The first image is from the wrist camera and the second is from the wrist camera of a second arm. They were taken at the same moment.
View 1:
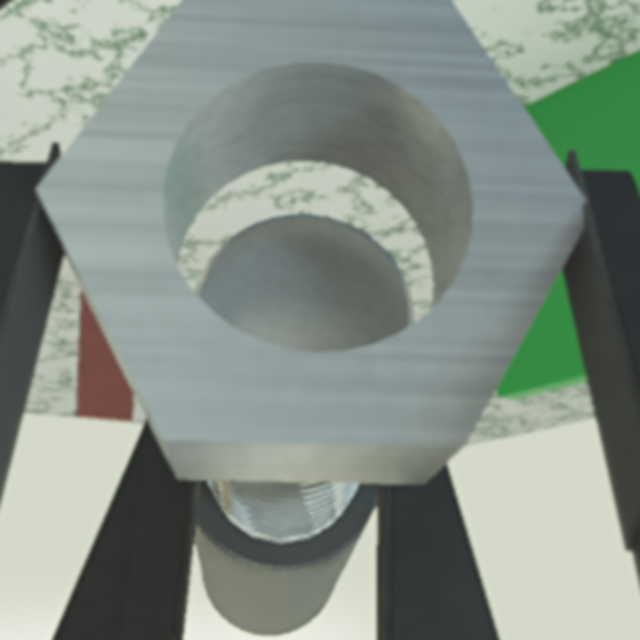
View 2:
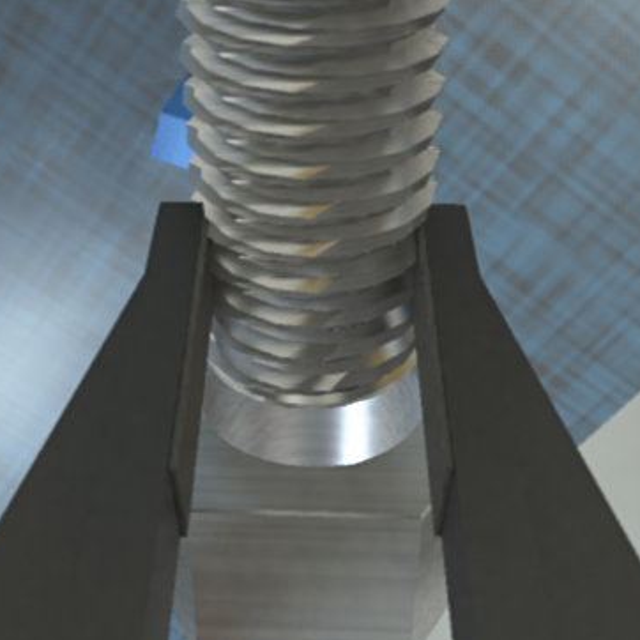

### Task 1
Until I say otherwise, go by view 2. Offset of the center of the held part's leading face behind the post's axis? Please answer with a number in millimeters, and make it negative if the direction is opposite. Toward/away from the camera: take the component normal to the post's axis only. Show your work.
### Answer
View 2: leading end at (313, 394), post at (312, 342)
View 1: leading end at (305, 279), post at (303, 311)
Let g be the gap along the axis, d the offset away from view 2's camera, and s the offset to the right in view 2
s ≈ 0.2 mm
In view 2 it looks 5.8 mm out along the axis: 0.79 g - 0.61 d = 5.8
In view 1 it looks 3.1 mm out along the axis: 0.36 g + 0.93 d - 0.07 s = 3.1
Solving: g = 7.6 mm, d = 0.4 mm
=> 0.4

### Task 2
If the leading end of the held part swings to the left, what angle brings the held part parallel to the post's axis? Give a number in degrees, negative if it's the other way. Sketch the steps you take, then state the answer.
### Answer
Leading end at (313, 394)
20 mm back along its center line: (311, 529)
If it were straight, that would be at (312, 518)
The difference has a component of 1.5 px to the left
At about 8.17 px/mm, that's 1.5 / 8.17 = 0.2 mm
Its tail end leans asin(0.2 / 20) = 1° that way, so its leading end points to the right
=> 1

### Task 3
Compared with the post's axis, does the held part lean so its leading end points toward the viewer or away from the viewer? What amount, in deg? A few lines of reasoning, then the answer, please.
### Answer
Leading end at (313, 394)
20 mm back along its center line: (311, 529)
If it were straight, that would be at (312, 518)
The difference has a component of 10.6 px toward the viewer
At about 6.26 px/mm, that's 10.6 / 6.26 = 1.7 mm
Its tail end leans asin(1.7 / 20) = 5° that way, so its leading end points away from the viewer
=> Away, 5°
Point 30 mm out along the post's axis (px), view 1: (322, 173)
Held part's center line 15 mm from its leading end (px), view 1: (315, 224)
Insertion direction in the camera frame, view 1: [-0.08, 0.43, 0.90]
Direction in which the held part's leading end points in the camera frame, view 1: [-0.08, 0.35, 0.93]
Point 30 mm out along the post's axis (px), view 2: (311, 534)
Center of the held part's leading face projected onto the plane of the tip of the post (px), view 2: (314, 340)
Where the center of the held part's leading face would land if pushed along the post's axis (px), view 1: (302, 308)
